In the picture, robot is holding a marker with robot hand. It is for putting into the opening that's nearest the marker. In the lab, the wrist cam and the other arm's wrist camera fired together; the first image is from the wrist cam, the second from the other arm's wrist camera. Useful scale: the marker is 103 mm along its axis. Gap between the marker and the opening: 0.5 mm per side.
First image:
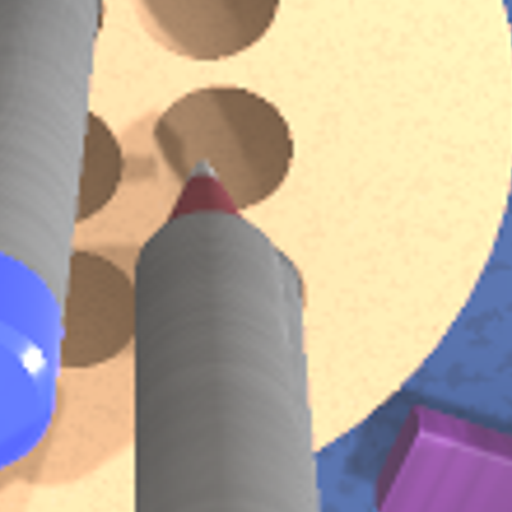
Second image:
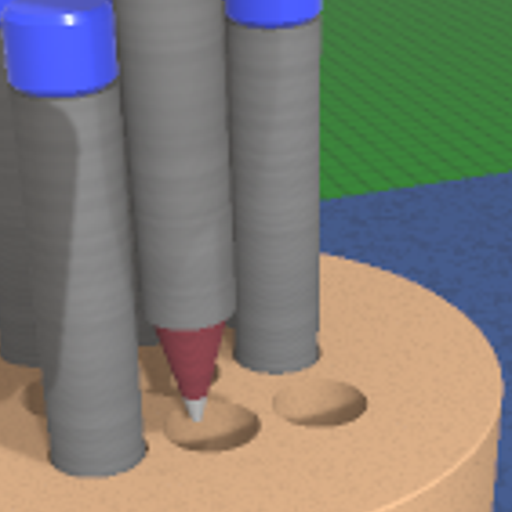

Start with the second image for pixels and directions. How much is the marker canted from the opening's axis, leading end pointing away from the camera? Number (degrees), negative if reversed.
+2
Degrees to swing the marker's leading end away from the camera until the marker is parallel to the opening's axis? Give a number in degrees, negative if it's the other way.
-2
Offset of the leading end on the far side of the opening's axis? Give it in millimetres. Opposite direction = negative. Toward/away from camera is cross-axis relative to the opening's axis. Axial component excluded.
+2
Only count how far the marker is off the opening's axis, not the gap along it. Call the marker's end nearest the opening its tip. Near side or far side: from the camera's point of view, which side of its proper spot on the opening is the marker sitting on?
Far side
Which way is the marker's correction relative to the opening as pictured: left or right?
Right
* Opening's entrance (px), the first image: [221, 150]
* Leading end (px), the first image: [201, 166]
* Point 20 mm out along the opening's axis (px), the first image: [223, 250]
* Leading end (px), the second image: [196, 420]
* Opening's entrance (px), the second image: [211, 425]
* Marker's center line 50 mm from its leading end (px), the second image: [174, 116]
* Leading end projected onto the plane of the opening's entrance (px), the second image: [196, 421]
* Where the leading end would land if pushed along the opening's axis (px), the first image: [201, 165]
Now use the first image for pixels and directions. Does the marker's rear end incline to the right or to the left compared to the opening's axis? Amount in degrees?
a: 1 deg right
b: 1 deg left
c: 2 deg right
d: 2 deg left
c
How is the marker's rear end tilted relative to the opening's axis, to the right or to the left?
Right
